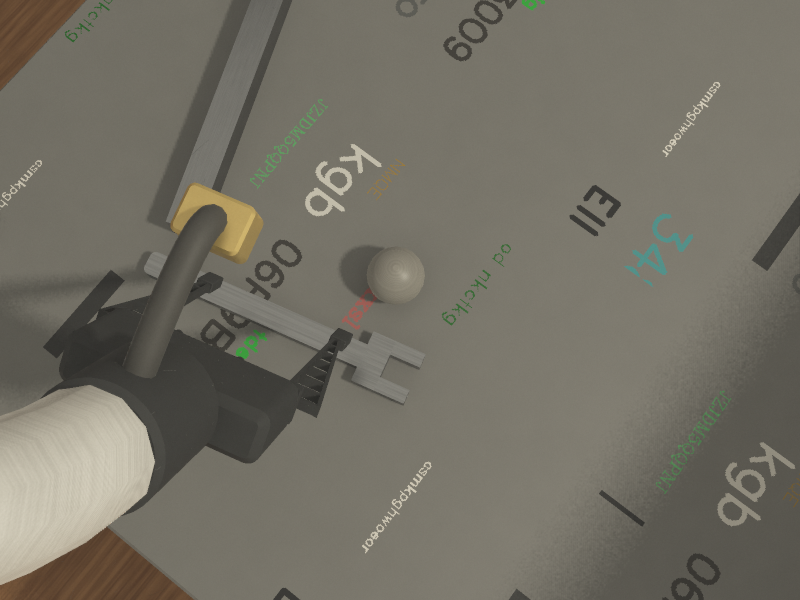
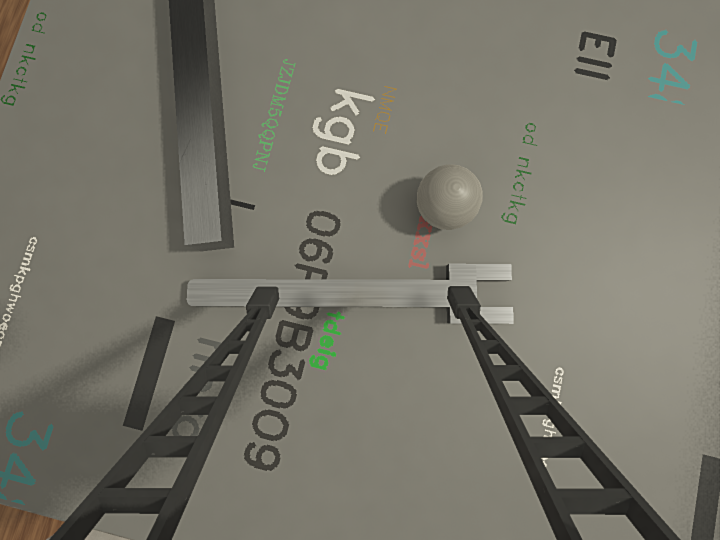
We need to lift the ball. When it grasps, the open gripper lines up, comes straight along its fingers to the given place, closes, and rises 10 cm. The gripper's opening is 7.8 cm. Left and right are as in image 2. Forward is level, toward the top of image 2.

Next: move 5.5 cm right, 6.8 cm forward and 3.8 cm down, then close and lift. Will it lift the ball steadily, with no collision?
No.

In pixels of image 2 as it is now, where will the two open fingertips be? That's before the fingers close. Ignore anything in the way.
[390, 179] and [524, 179]
